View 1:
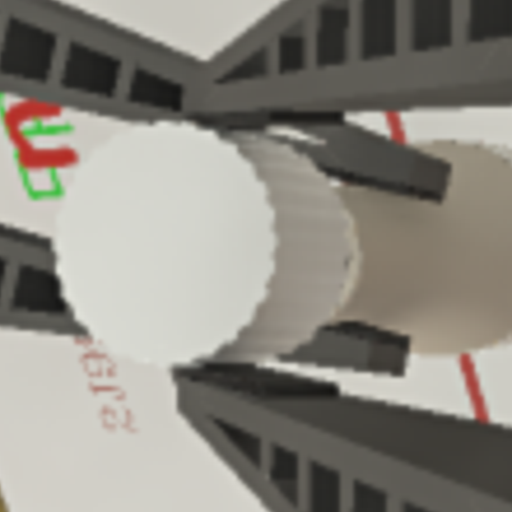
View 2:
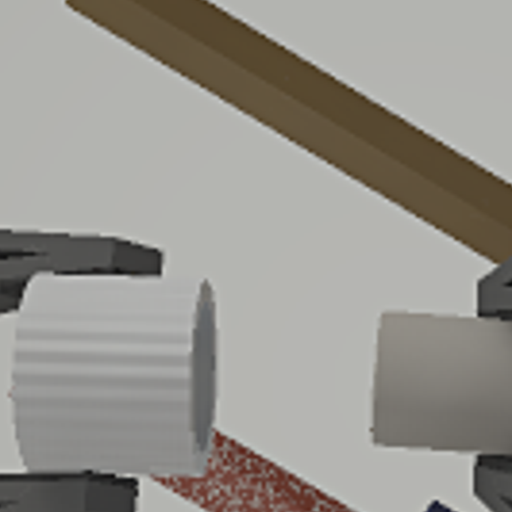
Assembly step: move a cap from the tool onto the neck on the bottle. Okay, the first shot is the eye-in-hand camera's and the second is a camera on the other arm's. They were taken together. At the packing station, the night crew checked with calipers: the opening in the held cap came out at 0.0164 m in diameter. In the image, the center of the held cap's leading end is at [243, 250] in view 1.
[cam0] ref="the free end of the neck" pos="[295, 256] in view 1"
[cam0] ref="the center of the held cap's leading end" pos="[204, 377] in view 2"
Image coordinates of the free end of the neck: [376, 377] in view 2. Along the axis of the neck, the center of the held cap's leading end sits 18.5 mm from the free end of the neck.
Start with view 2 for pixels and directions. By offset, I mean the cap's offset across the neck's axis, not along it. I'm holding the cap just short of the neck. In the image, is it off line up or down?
down
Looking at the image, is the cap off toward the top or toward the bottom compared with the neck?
It's off toward the bottom of the image.
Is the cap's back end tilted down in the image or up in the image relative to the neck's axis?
down
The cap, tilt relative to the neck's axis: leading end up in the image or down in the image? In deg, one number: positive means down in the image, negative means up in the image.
-2.9
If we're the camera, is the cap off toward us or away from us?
away from us
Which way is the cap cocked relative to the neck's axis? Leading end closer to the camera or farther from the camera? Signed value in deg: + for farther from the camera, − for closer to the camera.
0.5
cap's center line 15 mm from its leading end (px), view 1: [177, 244]
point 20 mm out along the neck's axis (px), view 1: [217, 260]
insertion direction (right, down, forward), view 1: [0.45, 0.01, 0.89]
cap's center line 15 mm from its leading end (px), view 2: [65, 373]
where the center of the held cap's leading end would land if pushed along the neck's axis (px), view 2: [376, 390]
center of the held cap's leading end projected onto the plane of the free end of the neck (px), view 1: [315, 246]
